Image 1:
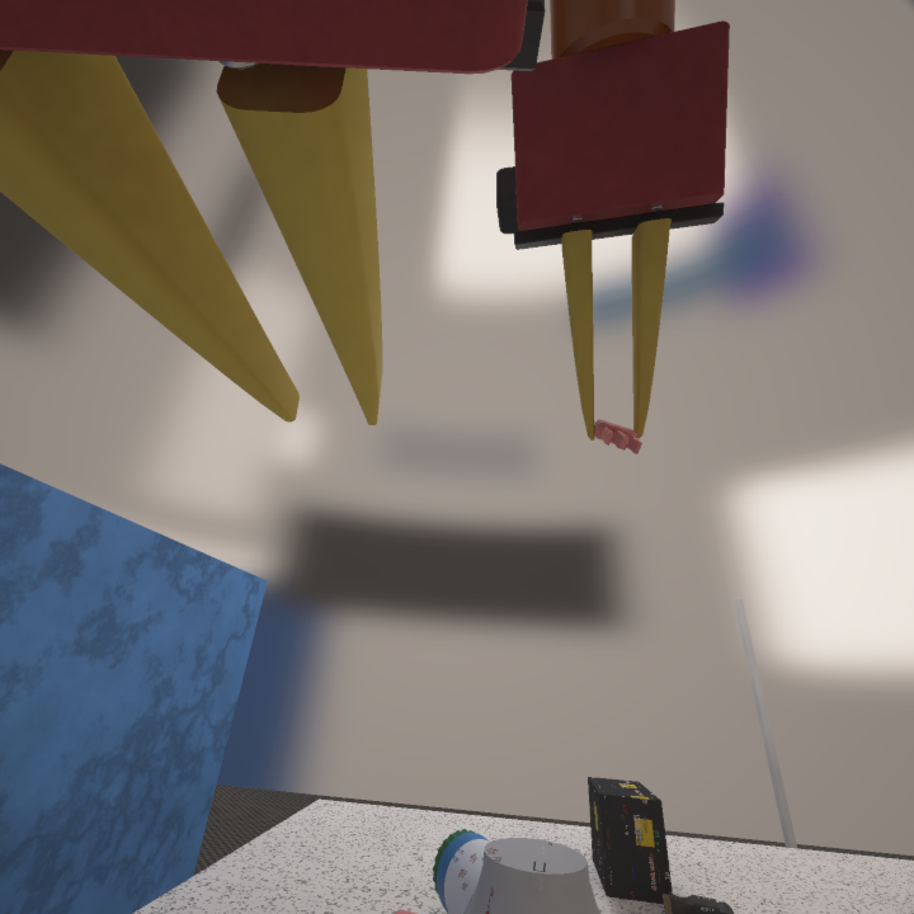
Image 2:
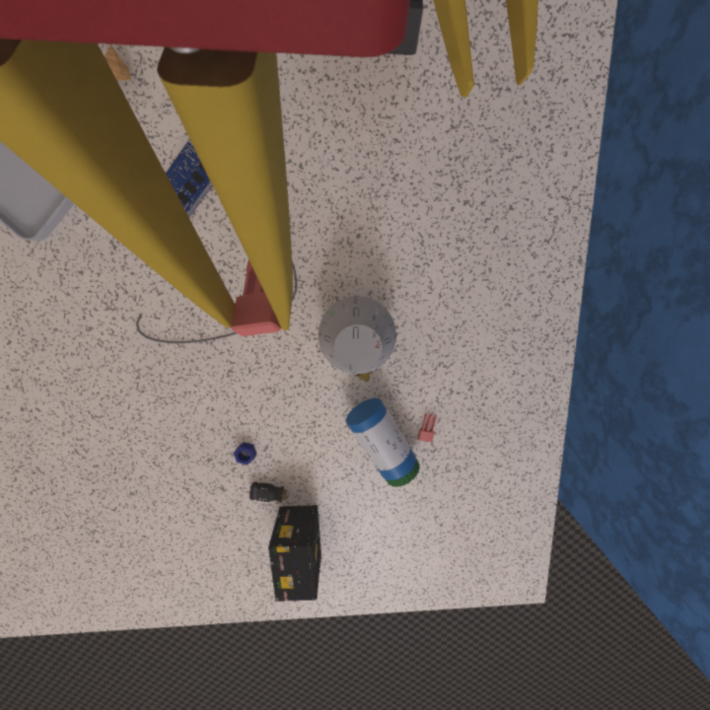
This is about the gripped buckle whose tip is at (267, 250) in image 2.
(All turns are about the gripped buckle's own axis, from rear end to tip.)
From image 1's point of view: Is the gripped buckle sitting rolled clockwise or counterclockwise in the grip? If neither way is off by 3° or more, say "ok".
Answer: Clockwise
